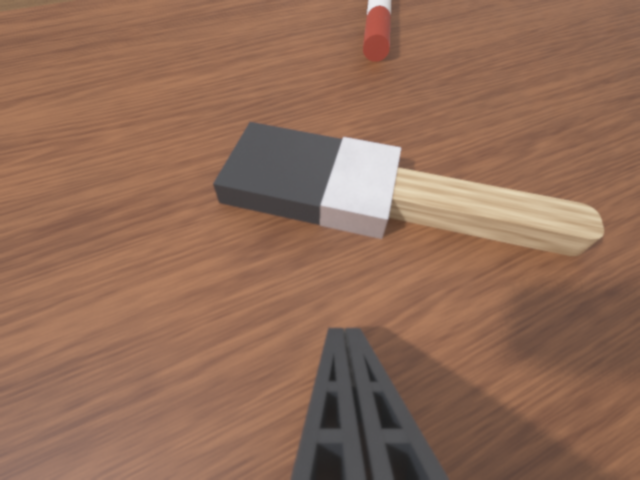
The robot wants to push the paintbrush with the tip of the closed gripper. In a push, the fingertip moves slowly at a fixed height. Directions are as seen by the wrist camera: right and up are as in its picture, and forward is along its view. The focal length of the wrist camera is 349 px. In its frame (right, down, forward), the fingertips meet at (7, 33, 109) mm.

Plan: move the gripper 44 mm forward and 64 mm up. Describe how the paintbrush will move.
It slides, and turns clockwise by about 20° (seen from above).
